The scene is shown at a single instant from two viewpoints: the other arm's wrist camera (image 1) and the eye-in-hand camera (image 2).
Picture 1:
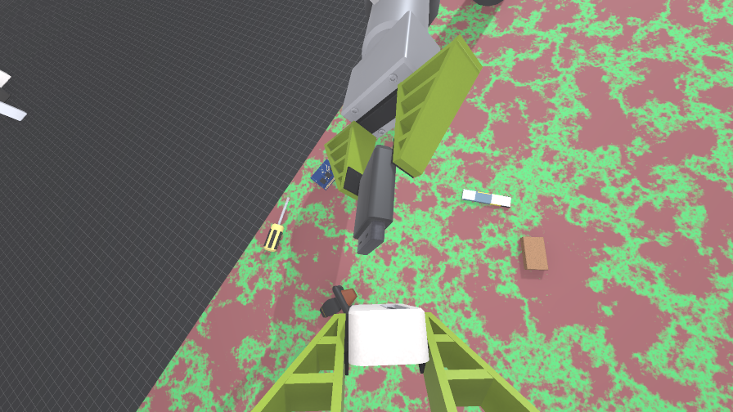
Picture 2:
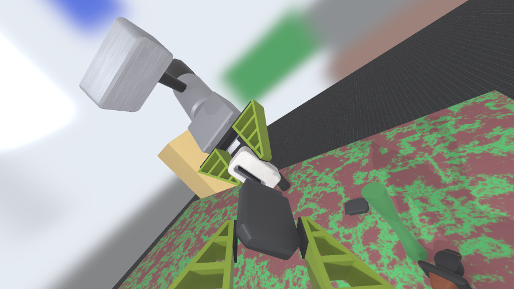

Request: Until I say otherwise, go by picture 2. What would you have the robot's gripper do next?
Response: Tilt the held cable connector's back end 2° to the right and 8° nearer to the camera, pivoting on its tip. Turn it 10° clockwise, as seen from its back end. Move the held cable connector 11 mm to the left and 2 mm further from the camera. Then guide it straight in.
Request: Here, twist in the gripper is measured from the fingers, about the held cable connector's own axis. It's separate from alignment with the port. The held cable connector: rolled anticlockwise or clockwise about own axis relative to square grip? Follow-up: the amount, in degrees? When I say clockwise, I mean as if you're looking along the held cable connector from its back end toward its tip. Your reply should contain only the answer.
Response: clockwise, 28°
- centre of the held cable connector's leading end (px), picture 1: (368, 248)
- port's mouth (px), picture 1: (392, 306)
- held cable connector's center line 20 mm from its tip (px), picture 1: (372, 209)
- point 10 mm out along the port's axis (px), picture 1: (391, 281)
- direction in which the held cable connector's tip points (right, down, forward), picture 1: [-0.10, 0.91, -0.40]
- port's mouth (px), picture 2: (249, 176)
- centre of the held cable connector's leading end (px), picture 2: (263, 187)
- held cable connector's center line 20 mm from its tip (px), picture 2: (265, 207)
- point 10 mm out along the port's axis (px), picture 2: (249, 182)
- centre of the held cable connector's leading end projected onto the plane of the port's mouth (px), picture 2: (260, 173)
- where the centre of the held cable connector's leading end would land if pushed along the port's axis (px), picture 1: (370, 306)
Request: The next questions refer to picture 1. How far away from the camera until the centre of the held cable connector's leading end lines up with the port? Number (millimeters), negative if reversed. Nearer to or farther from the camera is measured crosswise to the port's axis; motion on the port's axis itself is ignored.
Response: -5
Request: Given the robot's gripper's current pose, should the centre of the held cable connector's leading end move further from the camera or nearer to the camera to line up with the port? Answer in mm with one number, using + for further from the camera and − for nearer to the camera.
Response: -5
